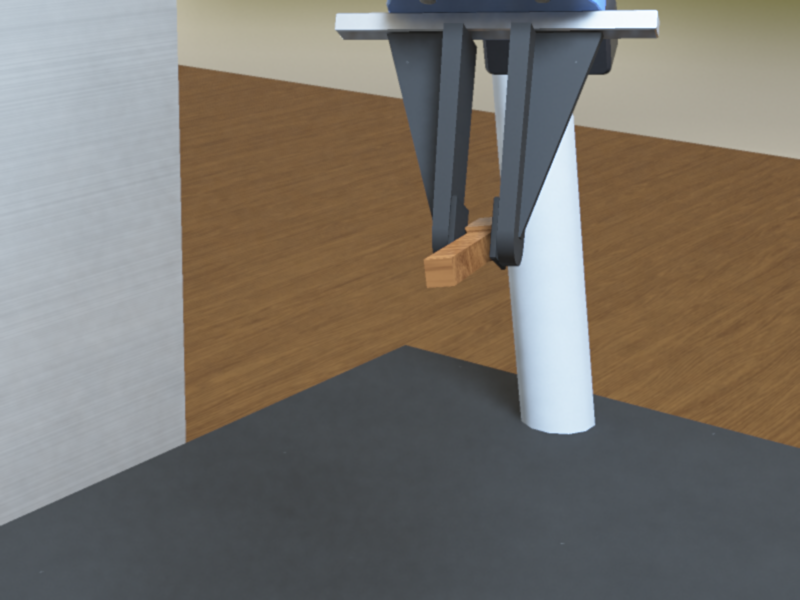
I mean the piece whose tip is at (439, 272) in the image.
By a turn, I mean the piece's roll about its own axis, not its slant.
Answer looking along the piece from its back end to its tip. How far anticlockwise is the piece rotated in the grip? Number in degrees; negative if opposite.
-6.4

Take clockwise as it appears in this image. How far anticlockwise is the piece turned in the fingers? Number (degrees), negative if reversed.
6.4
